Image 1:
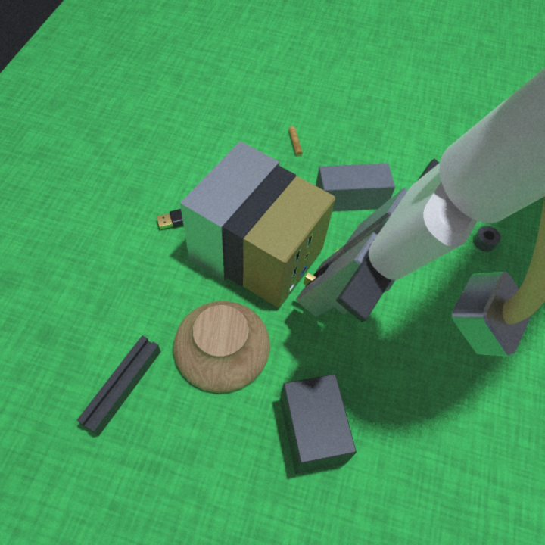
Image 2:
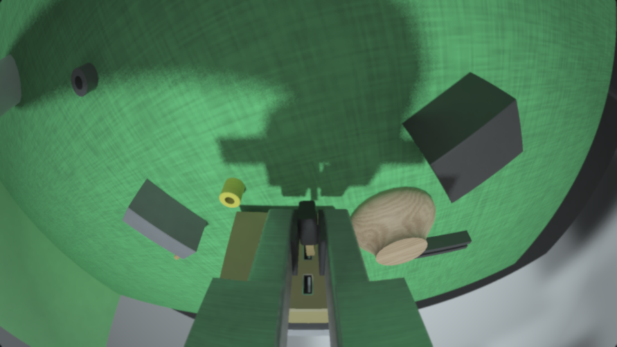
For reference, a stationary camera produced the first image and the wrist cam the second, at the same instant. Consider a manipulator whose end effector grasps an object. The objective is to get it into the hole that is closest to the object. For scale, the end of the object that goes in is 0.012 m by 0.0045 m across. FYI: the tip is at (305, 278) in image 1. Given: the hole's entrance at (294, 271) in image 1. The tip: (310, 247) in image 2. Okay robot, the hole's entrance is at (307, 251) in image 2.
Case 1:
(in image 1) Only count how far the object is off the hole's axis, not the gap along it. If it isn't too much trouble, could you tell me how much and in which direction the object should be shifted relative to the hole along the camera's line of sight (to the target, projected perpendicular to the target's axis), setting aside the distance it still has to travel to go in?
3.7 mm away from the camera
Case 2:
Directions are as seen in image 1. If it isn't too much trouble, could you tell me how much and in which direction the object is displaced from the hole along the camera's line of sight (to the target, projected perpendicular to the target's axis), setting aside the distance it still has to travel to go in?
3.7 mm toward the camera
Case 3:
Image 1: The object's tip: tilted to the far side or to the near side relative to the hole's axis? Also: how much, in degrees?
Near side, 5 degrees
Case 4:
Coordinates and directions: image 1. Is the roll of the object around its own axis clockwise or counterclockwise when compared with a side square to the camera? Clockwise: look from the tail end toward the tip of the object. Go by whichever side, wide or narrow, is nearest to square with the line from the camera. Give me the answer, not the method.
Clockwise
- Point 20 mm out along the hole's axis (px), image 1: (316, 284)
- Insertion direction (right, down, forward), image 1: [-0.83, -0.50, 0.24]
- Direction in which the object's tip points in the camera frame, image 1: [-0.86, -0.48, 0.16]
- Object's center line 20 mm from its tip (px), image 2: (308, 225)
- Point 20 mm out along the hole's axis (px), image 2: (307, 233)
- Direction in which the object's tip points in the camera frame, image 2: [0.07, 0.80, 0.59]
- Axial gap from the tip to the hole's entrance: 10.5 mm
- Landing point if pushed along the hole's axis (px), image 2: (310, 255)
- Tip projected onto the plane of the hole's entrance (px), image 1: (293, 271)
